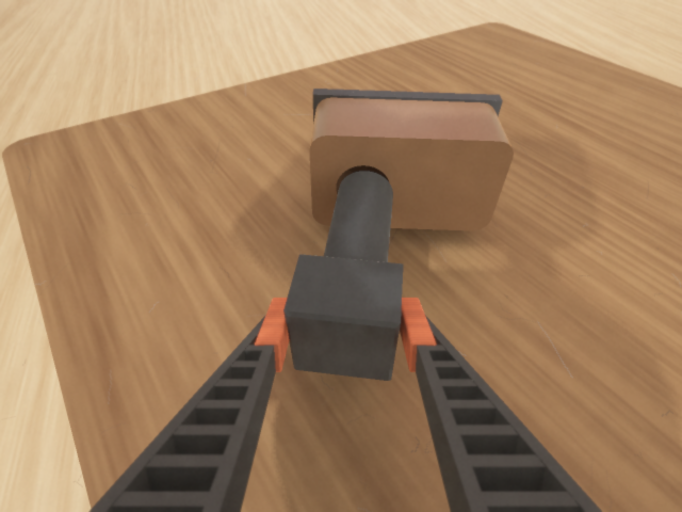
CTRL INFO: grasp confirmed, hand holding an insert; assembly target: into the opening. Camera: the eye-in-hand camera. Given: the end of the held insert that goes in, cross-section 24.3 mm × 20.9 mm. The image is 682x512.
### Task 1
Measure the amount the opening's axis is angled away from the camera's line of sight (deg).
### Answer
36.5°
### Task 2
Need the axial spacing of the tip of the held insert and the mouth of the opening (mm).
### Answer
3.8 mm
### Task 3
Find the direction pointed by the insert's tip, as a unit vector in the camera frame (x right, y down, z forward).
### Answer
[0.13, -0.72, 0.68]
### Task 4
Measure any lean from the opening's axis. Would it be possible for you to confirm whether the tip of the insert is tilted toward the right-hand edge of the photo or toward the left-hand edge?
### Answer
It is tilted toward the right-hand edge.
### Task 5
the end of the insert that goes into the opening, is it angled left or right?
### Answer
right
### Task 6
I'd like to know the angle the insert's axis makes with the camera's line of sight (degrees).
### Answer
38.1°
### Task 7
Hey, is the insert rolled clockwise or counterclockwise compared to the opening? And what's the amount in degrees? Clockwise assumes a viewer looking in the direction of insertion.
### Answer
Counterclockwise, 1.3°
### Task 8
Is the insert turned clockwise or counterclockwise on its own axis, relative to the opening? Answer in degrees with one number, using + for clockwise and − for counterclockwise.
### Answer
-1.3
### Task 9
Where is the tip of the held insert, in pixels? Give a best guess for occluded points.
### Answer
x=366, y=192
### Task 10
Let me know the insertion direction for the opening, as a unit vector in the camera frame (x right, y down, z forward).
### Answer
[0.03, -0.71, 0.70]
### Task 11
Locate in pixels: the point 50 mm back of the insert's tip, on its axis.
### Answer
x=350, y=294
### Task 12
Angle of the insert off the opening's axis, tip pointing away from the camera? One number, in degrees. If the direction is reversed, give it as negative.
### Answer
-0.8
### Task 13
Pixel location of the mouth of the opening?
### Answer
x=362, y=188
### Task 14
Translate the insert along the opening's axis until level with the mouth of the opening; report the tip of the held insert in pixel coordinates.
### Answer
x=365, y=186
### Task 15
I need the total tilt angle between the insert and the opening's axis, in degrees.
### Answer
5.9°
